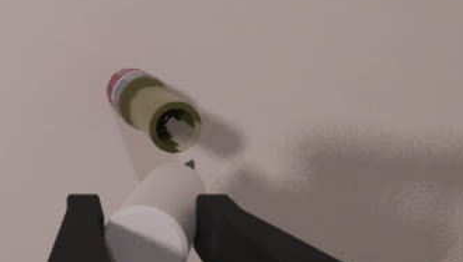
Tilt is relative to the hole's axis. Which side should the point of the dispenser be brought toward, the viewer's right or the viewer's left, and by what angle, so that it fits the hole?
The viewer's left, 20°
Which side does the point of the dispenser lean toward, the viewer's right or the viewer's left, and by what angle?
The viewer's right, 20°
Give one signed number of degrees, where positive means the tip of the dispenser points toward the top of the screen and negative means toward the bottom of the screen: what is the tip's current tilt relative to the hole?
-3
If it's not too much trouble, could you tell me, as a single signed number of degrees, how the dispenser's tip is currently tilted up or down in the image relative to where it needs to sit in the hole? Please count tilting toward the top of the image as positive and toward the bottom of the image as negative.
-3°
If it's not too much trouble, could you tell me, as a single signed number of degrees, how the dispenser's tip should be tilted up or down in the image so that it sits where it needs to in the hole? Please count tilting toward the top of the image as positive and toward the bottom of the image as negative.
+3°
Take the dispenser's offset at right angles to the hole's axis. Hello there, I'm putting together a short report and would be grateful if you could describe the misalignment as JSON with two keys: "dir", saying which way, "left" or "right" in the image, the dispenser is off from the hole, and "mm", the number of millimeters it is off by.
{"dir": "right", "mm": 6.9}
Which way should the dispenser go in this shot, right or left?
It should go left.
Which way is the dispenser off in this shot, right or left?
It's off to the right.
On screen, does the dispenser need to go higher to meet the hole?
Yes
